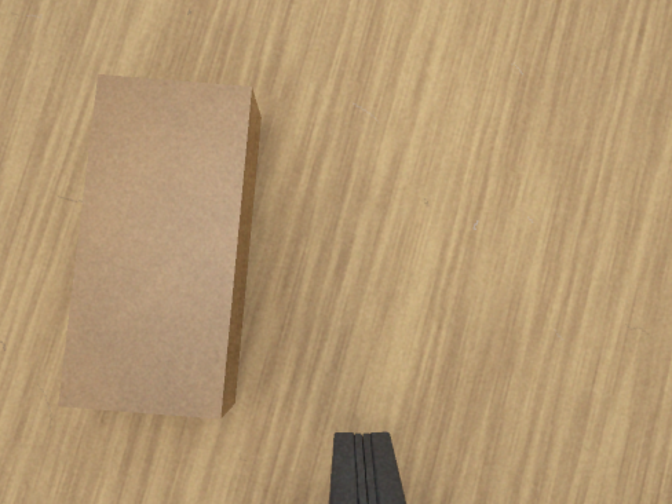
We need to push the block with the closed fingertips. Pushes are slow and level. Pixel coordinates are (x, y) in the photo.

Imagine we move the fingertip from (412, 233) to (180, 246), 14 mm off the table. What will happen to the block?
It slides along with almost no turn.
